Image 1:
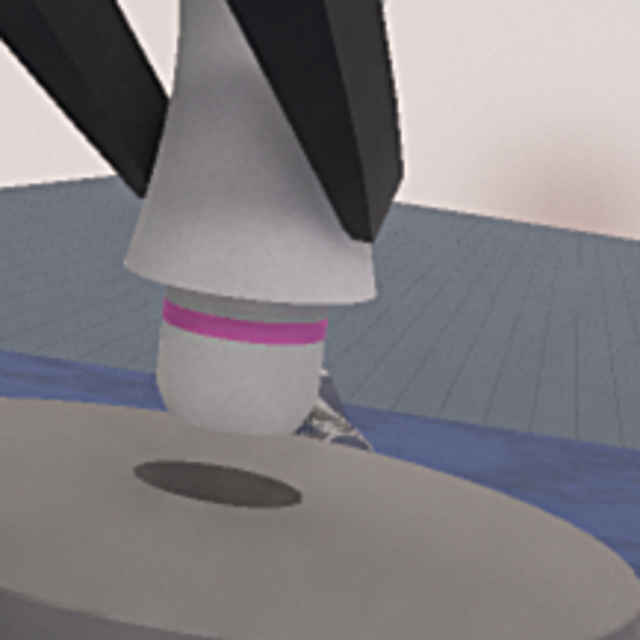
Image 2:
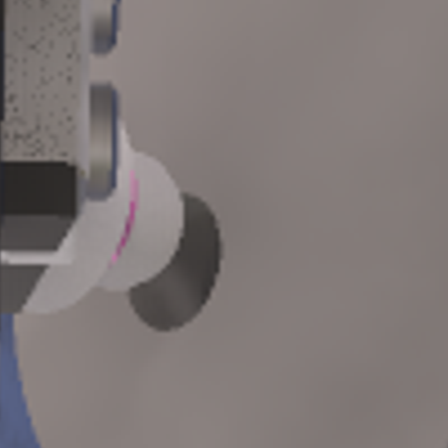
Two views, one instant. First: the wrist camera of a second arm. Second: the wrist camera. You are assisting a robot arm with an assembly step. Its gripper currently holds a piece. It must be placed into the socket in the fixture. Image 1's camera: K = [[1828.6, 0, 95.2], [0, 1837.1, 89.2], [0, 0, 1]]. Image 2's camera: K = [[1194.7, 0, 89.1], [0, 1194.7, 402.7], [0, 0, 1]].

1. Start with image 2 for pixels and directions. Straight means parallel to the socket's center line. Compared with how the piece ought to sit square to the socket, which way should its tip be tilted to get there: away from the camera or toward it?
Toward it

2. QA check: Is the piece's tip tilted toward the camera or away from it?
The tip is tilted 3° away from the camera.

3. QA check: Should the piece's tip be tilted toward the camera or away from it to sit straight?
The tip should be tilted 3° toward the camera.

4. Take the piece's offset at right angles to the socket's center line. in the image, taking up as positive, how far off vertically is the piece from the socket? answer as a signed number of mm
+4.3 mm

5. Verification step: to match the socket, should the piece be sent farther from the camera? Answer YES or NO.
YES

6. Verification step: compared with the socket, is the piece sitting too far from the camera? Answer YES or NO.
NO
